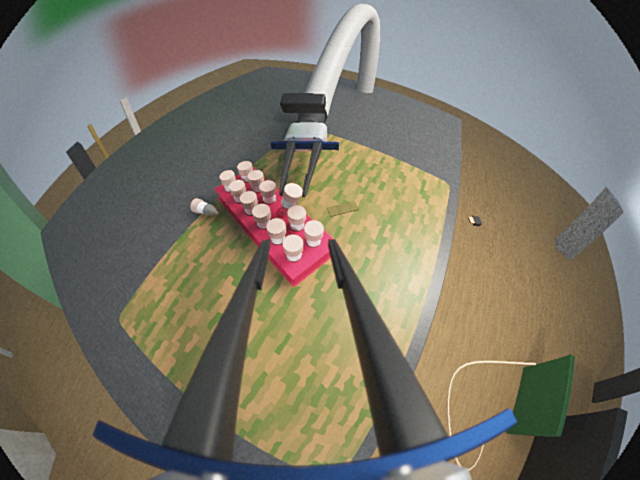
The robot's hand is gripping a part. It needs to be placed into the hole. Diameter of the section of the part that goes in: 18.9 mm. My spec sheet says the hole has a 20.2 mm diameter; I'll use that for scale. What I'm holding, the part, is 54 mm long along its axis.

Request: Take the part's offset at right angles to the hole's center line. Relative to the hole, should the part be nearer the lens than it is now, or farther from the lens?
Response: Farther

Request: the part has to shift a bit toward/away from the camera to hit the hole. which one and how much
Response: away, 4.6 mm

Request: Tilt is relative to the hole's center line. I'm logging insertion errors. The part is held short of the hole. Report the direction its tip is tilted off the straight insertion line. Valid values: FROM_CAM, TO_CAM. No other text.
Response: FROM_CAM

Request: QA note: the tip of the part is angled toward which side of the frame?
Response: Left
